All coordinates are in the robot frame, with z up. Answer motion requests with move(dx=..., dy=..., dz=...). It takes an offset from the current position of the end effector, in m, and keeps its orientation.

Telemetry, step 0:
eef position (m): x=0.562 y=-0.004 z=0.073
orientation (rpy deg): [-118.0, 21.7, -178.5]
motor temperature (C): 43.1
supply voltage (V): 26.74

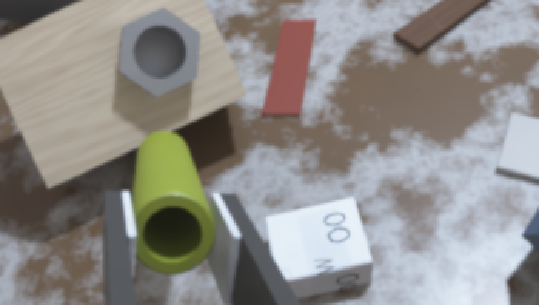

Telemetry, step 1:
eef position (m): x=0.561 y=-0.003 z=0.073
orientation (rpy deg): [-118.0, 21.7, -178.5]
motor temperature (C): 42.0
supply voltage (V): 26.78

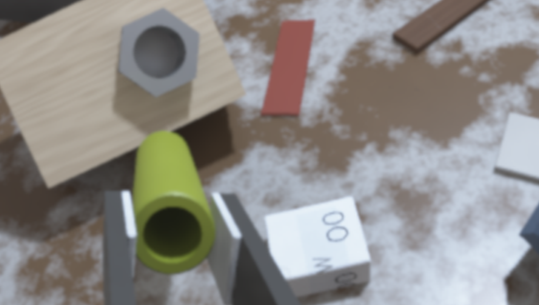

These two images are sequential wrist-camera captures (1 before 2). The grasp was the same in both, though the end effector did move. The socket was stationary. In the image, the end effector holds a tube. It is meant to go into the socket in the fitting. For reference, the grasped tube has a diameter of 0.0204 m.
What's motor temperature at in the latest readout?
42.0 C
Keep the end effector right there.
move(dx=0.000, dy=0.000, dz=0.000)
